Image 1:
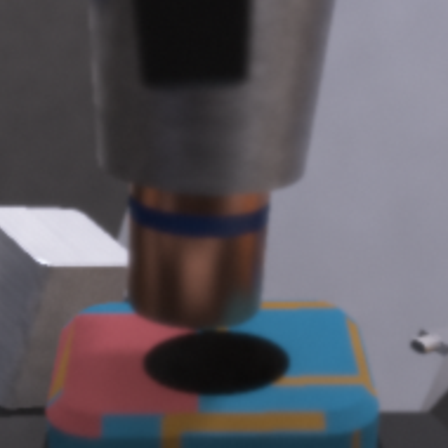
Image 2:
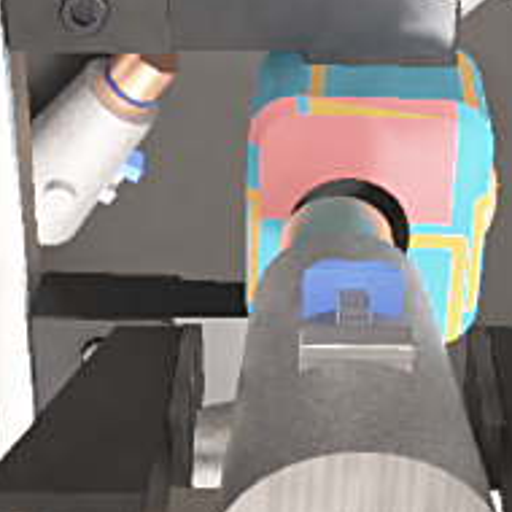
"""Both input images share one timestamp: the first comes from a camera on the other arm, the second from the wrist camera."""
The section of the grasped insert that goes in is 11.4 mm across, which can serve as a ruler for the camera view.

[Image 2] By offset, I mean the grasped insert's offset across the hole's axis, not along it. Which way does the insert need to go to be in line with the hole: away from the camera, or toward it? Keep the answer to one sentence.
It needs to go away from the camera.

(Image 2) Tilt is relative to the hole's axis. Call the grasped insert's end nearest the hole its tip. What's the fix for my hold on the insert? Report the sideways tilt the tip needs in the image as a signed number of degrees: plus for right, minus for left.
2°

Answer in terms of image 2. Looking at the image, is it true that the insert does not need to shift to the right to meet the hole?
No

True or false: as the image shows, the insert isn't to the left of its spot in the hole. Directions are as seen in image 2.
False

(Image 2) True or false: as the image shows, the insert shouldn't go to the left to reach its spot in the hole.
True

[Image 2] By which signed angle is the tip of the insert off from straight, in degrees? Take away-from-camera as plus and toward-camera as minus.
-4°

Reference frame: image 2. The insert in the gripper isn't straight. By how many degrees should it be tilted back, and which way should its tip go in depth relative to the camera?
4°, tip away from the camera

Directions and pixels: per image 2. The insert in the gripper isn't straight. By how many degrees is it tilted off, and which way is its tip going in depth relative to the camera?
4°, tip toward the camera
